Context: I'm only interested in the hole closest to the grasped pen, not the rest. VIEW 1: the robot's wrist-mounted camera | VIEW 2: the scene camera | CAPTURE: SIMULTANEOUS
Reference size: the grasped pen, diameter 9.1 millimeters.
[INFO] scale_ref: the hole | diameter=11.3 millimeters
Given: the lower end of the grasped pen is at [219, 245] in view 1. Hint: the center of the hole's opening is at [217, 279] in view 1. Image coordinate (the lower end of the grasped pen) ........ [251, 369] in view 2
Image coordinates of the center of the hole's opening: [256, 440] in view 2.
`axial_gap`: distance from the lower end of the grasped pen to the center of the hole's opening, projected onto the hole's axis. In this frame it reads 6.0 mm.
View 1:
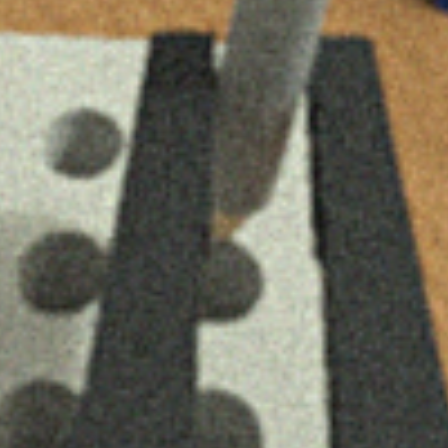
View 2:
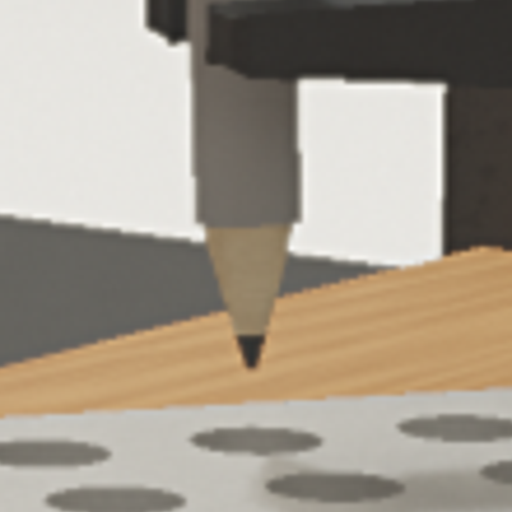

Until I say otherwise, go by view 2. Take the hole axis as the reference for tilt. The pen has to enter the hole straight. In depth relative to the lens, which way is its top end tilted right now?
Away from the lens
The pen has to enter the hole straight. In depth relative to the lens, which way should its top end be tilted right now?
Toward the lens
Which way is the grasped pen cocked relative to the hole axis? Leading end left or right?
right
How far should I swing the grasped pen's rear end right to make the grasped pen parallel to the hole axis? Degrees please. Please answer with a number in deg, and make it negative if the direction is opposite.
2
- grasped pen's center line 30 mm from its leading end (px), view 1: [262, 74]
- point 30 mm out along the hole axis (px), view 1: [229, 115]
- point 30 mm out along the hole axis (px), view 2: [262, 84]
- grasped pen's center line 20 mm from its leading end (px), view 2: [245, 129]
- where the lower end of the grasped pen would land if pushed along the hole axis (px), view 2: [250, 441]
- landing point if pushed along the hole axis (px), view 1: [217, 275]
